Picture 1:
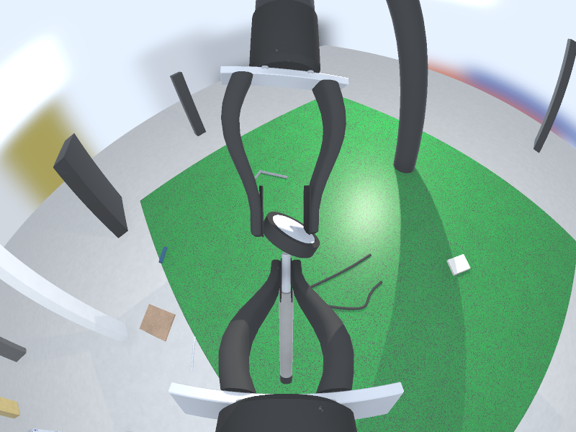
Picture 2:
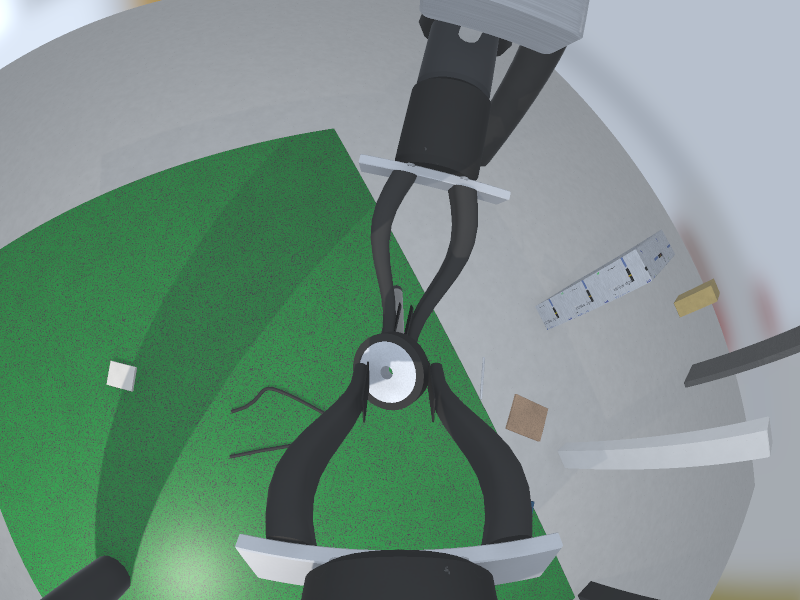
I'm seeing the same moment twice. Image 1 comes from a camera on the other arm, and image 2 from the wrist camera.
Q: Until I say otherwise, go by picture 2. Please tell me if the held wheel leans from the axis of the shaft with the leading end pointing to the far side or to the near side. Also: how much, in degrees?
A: 17.7° to the far side
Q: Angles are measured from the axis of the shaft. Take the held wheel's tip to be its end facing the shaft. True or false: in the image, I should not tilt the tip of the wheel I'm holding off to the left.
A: False
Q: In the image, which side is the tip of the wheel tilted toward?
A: Right
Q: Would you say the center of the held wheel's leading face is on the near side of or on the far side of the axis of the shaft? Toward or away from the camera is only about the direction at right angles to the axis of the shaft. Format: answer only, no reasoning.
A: near side
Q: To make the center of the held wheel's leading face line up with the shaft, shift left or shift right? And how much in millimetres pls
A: 1 mm right
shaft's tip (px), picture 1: [286, 253]
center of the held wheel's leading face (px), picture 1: [287, 239]
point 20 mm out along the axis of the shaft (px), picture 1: [286, 228]
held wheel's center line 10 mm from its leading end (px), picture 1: [293, 229]
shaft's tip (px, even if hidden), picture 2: [395, 361]
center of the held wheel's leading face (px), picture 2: [394, 368]
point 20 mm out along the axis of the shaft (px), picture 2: [395, 378]
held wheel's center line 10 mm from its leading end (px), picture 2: [386, 372]
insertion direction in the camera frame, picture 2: [0.00, -0.34, 0.94]
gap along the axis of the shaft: 11 mm
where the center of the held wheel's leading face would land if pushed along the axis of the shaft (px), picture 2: [394, 359]
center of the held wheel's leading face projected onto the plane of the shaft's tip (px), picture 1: [287, 253]
